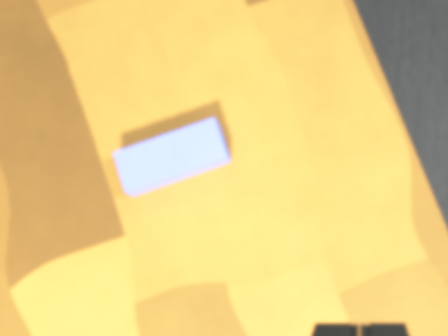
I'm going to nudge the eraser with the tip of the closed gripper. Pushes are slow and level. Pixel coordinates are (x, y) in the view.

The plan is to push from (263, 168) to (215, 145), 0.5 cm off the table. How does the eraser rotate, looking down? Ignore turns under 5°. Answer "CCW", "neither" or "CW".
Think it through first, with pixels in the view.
In the view, it goes mostly left.
The center of mass is at (173, 157).
The push's line passes above the center of mass.
Pushing left, above the center of mass, turns it counterclockwise.
Answer: CCW
